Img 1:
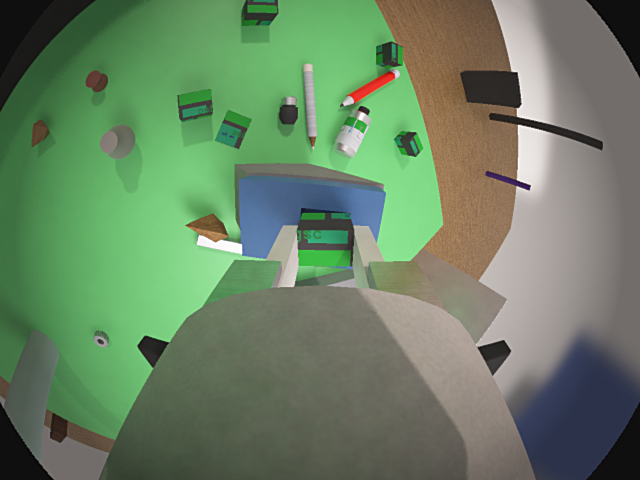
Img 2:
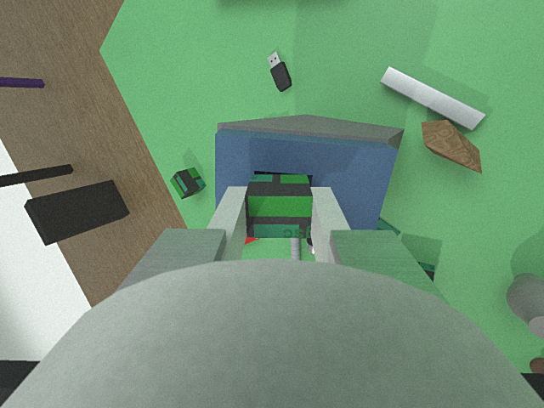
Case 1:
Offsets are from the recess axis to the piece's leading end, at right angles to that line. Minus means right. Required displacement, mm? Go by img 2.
-1.5 mm
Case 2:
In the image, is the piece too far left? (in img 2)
Yes
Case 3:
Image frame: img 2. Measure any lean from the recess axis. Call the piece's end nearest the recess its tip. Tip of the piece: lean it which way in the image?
Left
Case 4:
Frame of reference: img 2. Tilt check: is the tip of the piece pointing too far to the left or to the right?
right
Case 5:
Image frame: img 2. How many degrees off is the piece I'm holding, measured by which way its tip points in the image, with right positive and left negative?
3°
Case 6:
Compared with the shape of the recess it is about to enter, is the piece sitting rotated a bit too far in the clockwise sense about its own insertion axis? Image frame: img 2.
No
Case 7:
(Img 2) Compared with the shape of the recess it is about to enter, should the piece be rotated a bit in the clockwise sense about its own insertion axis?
Yes
